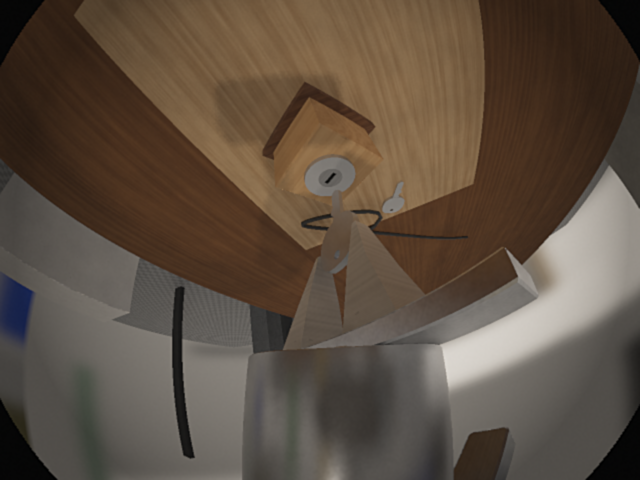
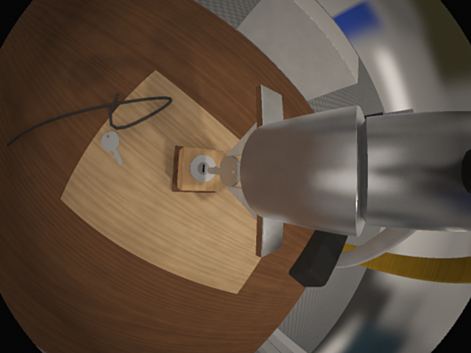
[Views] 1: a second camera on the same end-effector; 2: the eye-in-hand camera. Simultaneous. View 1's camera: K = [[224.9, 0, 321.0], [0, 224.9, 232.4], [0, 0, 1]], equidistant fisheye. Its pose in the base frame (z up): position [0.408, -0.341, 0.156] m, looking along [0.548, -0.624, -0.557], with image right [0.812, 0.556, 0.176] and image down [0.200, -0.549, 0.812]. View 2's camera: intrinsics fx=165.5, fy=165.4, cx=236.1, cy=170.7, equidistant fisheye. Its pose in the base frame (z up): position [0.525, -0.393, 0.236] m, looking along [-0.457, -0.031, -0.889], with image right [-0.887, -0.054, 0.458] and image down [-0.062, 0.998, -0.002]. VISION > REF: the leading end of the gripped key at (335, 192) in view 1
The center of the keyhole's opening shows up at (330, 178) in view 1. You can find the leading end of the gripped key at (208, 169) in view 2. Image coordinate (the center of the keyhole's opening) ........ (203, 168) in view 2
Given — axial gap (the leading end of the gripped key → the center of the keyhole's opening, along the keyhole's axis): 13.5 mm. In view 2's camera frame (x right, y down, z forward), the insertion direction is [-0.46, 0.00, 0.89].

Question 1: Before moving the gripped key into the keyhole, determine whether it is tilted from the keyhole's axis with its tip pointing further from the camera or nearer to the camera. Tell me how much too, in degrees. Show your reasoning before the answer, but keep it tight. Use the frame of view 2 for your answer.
If it were straight, the gripped key would be seen about 17° from end-on
It's seen about 31° from end-on
Its back end leans 31 - 17 = 14° further from the camera, so its tip points nearer to the camera
So: 14 degrees nearer

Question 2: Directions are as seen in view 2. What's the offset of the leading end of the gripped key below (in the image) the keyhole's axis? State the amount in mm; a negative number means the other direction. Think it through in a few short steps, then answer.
Tip at (208, 169), keyhole at (203, 168)
Gap along the axis ≈ 13.5 mm
Pushed straight in, it lands at (204, 169)
Its miss has a component of 1.2 px toward the bottom of the picture
Scale that way ≈ 0.91 px/mm
Offset = 1.2 / 0.91 = 1.3 mm
So: 1.3

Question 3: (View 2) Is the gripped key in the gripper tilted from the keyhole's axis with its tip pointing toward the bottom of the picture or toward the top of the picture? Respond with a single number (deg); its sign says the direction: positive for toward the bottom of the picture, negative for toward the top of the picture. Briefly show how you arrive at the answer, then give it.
Tip at (208, 169)
30 mm back along its center line: (225, 170)
If it were straight, that would be at (218, 169)
The difference has a component of 2.2 px toward the bottom of the picture
At about 1.15 px/mm, that's 2.2 / 1.15 = 1.9 mm
Its back end leans asin(1.9 / 30) = 4° that way, so its tip points toward the top of the picture
So: -4

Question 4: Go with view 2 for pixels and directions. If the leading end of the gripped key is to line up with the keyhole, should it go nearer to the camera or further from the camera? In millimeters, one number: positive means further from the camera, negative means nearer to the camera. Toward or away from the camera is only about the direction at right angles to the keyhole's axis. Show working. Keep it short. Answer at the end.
View 2: tip at (208, 169), keyhole at (203, 168)
View 1: tip at (335, 192), keyhole at (330, 178)
Let g be the gap along the axis, d the offset away from view 2's camera, and s the offset downward in view 2
s ≈ 1.3 mm
In view 2 it looks 4.6 mm out along the axis: 0.27 g + 0.96 d - 0.01 s = 4.6
In view 1 it looks 8.1 mm out along the axis: 0.69 g - 0.49 d - 0.54 s = 8.1
Solving: g = 13.5 mm, d = 1.0 mm
So: -1.0

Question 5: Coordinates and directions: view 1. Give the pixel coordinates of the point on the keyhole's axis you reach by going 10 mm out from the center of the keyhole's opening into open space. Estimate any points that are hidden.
(334, 190)

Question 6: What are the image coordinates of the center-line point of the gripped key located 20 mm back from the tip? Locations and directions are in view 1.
(337, 217)

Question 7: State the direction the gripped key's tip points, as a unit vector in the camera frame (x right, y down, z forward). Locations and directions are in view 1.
[0.00, -0.72, 0.69]

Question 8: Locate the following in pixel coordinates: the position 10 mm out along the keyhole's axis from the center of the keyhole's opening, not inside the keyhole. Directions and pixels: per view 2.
(206, 168)

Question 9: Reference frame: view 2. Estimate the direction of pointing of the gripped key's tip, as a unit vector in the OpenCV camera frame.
[-0.65, -0.05, 0.76]

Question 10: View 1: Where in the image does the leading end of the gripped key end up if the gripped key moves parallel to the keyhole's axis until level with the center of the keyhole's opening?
(330, 176)

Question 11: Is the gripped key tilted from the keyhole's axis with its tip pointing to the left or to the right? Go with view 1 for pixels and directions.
Right

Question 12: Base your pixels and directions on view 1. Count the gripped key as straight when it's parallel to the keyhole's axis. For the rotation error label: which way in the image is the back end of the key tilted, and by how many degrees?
Left, 7°
